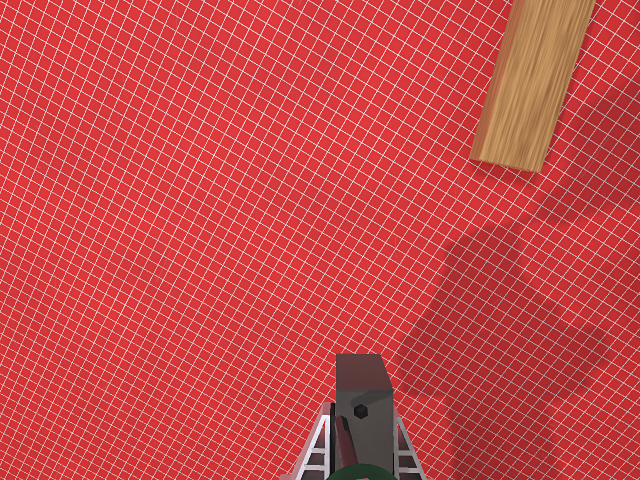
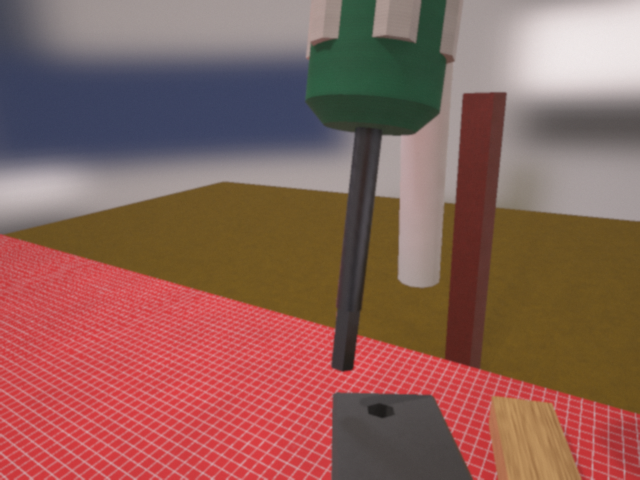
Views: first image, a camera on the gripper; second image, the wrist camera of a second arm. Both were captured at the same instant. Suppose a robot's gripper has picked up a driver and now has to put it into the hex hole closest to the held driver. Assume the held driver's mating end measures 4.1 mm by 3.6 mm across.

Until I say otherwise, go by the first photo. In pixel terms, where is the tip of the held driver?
(340, 421)
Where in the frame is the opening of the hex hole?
(361, 411)
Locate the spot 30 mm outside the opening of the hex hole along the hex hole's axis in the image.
(368, 461)
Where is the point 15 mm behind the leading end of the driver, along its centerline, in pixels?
(346, 447)
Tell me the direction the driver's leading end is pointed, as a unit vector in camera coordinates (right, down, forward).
[-0.05, -0.03, 1.00]
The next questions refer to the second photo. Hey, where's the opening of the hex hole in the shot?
(380, 410)
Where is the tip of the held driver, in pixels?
(342, 367)
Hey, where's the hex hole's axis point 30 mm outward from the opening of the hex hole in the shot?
(386, 228)
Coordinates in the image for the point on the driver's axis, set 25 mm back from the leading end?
(359, 213)
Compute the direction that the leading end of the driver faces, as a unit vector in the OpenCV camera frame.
[-0.10, 0.99, 0.14]
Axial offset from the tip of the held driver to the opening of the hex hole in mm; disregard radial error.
7.3 mm
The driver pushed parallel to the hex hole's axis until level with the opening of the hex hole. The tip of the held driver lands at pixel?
(341, 409)
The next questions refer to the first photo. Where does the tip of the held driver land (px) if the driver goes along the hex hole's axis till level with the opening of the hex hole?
(340, 411)
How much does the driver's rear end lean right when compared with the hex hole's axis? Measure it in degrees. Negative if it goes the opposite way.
5
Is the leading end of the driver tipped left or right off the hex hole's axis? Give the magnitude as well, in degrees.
5° left
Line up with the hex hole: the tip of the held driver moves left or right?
right
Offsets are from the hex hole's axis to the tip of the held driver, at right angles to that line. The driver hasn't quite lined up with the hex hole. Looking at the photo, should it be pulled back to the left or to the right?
It should be pulled back to the right.
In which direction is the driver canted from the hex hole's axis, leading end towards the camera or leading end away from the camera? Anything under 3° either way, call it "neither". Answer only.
neither
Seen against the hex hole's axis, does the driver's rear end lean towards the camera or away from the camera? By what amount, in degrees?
1° away
